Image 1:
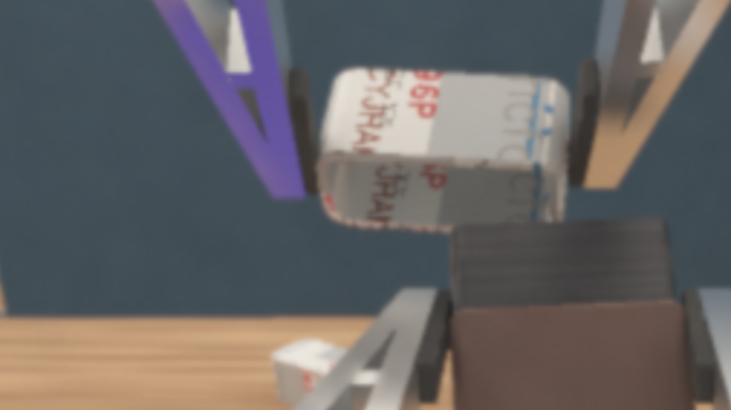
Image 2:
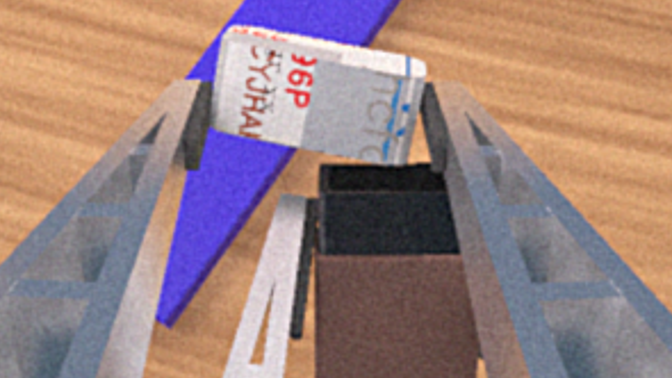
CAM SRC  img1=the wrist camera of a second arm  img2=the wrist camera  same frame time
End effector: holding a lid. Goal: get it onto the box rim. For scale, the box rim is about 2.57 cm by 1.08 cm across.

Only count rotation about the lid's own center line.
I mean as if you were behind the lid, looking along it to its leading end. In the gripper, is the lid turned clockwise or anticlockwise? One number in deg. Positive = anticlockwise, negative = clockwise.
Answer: -5

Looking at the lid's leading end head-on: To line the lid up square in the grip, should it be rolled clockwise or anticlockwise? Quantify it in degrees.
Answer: Clockwise, 5°
